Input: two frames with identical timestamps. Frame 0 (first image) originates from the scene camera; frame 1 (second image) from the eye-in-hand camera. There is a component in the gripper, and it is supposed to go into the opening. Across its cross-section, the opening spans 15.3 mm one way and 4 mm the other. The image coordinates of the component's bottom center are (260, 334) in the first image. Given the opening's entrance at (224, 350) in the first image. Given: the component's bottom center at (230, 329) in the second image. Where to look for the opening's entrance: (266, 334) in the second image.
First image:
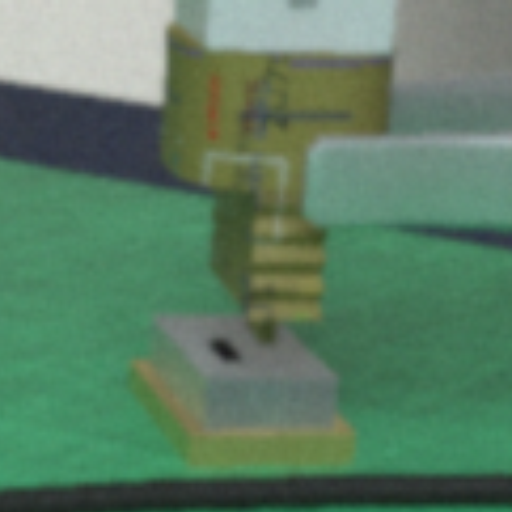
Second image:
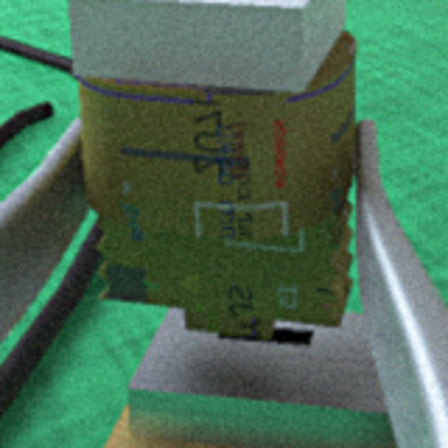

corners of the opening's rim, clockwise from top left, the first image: (202, 339), (225, 339), (247, 362), (224, 362)
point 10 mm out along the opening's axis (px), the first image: (228, 290)
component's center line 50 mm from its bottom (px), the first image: (280, 11)
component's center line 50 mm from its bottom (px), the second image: (220, 25)
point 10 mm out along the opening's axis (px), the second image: (265, 279)
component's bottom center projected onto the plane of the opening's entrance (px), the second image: (230, 351)
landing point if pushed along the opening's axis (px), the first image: (258, 357)
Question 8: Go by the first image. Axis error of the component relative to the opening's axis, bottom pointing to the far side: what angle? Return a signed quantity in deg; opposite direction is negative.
0
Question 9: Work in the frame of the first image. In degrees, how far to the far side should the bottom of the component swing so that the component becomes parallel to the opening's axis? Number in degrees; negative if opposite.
0
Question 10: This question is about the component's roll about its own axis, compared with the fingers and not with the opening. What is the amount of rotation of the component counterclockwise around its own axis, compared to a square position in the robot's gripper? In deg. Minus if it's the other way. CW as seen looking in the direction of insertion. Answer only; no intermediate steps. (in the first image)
-11
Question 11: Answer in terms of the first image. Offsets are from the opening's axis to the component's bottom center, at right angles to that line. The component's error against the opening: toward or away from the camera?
Toward
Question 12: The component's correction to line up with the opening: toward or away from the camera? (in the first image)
Away
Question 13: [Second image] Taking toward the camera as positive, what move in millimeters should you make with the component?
-3.3 mm
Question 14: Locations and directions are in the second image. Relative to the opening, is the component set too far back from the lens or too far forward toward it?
Too far forward toward the lens, 3.3 mm.
